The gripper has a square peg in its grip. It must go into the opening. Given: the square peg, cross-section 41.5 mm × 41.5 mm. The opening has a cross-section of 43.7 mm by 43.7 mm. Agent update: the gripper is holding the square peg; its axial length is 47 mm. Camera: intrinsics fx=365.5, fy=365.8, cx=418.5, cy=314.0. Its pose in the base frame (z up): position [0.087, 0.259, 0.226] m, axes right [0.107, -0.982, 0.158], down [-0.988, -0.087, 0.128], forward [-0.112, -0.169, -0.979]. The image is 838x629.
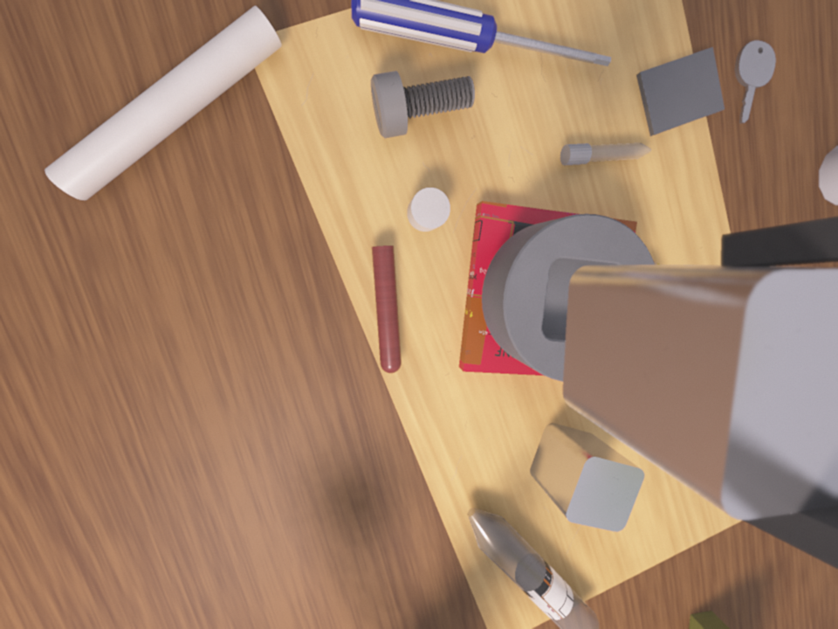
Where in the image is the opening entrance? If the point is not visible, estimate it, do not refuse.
(584, 301)
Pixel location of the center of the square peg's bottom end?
(631, 337)
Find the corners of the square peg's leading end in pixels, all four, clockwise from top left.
(570, 265), (700, 264), (685, 400), (561, 410)
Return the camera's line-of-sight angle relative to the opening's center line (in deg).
34°
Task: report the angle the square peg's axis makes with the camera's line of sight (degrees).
42°
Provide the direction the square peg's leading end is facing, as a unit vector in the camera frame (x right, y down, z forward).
[-0.17, -0.15, 0.97]
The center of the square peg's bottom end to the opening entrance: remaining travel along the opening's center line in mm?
86.5 mm
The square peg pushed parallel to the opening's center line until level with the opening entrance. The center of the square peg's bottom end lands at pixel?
(510, 305)
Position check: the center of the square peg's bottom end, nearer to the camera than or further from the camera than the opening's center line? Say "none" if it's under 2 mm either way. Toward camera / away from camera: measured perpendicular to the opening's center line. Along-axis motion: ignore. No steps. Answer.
Nearer
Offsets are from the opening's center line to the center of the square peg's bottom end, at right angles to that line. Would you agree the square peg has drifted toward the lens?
Yes
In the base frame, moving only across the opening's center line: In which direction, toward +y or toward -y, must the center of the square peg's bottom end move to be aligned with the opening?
-y
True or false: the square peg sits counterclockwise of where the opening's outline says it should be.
True.
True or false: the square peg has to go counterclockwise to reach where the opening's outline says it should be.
False.
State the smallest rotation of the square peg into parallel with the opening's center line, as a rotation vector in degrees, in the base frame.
[-1, 1, 0]
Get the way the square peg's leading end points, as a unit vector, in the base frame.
[0.02, 0.02, -1.00]
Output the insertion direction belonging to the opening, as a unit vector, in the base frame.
[0.00, 0.00, -1.00]
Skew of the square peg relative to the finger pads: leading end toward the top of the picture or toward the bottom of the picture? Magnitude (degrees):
Up, 6°
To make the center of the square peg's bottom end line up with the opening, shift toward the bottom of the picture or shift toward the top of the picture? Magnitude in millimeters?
Up, 9.7 mm
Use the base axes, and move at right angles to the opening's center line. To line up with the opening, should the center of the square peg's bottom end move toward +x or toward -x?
+x
